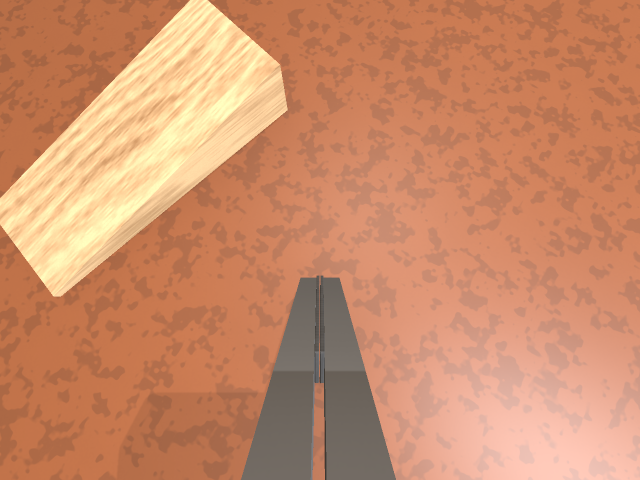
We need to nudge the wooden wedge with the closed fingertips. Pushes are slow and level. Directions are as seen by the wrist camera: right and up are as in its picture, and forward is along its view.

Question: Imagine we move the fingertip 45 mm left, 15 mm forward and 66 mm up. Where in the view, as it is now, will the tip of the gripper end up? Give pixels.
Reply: [210, 120]

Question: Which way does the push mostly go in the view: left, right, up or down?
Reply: up

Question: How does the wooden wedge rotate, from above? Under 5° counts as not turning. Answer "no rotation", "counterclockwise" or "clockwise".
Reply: counterclockwise
